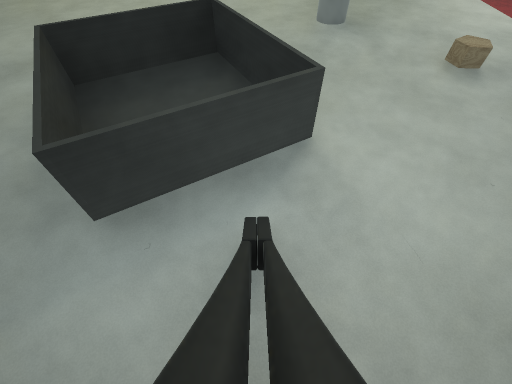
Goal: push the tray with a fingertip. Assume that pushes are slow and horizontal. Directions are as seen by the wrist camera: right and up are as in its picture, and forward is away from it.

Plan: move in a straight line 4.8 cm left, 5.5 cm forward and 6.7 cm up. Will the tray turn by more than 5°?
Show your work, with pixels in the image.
The push goes from (256, 229) to (195, 134).
In the image, it goes mostly up.
The center of mass is at (172, 90). Projected to the push's height, it's at (175, 102).
The push's line passes through the center of mass.
Pushing up, through the center of mass, slides it with almost no turn.
Answer: No

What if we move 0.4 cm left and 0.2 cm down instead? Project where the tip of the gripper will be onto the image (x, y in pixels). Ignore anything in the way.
(249, 232)

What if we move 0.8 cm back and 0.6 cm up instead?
(257, 220)
